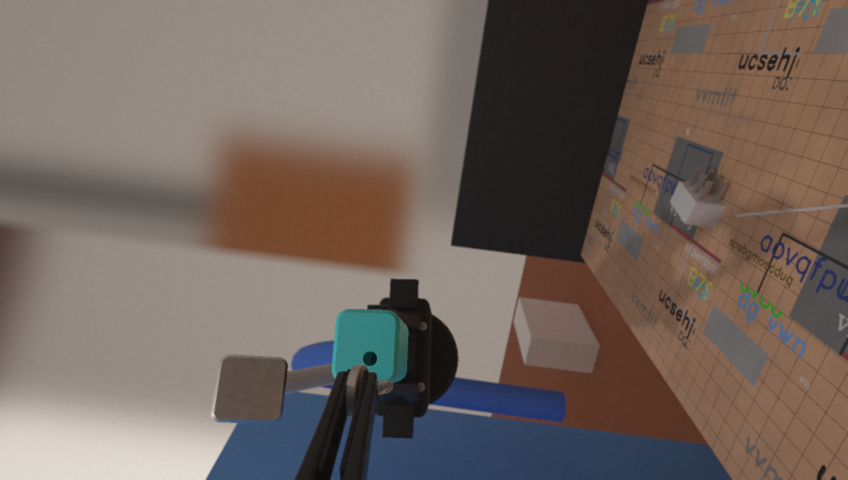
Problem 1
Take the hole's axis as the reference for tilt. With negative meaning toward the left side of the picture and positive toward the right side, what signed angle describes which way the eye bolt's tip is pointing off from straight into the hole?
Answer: +7.9°

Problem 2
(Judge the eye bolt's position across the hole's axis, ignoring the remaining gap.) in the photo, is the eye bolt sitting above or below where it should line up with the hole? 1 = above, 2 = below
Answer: 2

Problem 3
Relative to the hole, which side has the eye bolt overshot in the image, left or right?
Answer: Right
